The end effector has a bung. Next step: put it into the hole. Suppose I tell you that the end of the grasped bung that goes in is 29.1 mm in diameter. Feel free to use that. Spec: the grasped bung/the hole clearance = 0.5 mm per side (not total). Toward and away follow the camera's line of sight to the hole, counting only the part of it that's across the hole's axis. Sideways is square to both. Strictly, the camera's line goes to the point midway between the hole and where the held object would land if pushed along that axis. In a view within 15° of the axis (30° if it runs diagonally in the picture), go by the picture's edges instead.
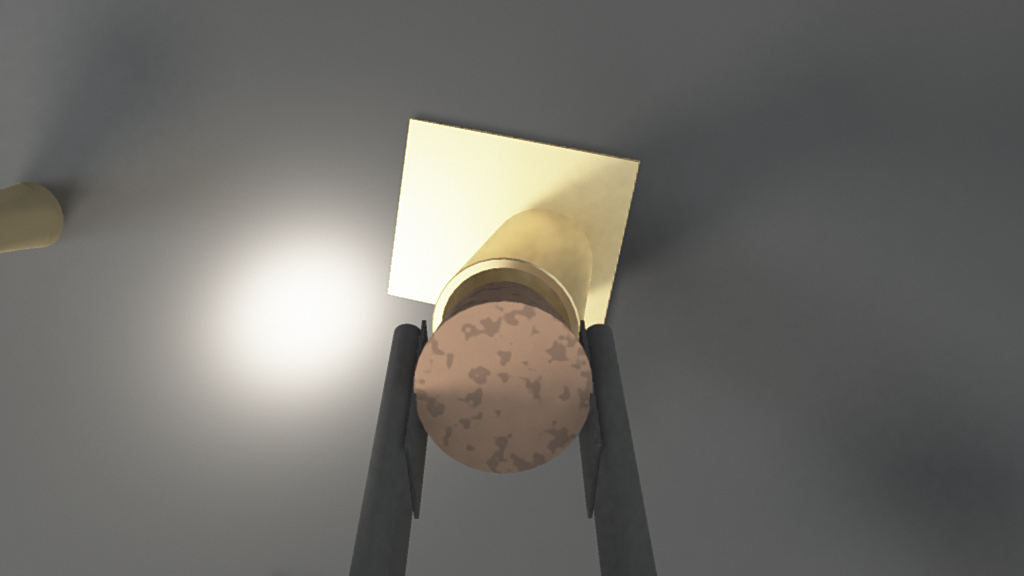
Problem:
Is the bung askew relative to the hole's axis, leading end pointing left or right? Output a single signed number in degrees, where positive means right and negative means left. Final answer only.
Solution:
-6
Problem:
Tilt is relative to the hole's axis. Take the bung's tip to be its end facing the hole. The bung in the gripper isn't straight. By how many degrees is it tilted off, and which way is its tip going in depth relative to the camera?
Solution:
9°, tip away from the camera
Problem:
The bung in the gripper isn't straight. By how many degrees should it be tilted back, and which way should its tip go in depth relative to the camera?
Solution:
9°, tip toward the camera
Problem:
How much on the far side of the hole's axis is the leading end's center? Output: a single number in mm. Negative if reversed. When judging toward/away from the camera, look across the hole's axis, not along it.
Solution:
0
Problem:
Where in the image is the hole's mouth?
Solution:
(505, 331)
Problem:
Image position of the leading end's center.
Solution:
(503, 336)
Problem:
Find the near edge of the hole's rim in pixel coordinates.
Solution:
(532, 274)
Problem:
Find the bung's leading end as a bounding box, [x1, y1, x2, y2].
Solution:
[447, 281, 559, 390]
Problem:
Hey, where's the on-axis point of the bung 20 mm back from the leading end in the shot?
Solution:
(503, 361)
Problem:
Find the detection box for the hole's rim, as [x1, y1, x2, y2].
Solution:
[440, 267, 570, 392]
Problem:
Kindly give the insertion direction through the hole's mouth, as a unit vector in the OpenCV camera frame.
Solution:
[0.15, -0.25, 0.96]
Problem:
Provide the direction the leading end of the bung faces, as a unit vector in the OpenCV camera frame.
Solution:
[-0.01, -0.17, 0.99]
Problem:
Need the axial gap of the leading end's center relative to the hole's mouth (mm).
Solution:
2 mm
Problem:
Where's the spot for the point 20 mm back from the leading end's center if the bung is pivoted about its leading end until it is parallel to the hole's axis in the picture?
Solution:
(487, 369)
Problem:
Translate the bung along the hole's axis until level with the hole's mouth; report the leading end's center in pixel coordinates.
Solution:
(505, 333)
